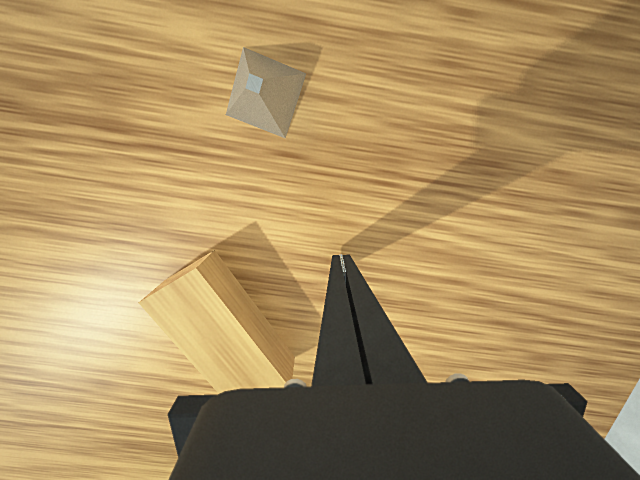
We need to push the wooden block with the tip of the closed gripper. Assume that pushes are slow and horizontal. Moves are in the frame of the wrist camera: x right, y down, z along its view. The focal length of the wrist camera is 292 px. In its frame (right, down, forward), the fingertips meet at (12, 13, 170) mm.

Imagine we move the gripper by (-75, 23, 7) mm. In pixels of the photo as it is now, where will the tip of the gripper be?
(216, 298)

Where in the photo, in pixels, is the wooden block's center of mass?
(226, 333)

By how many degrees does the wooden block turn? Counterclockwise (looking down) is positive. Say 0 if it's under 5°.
27
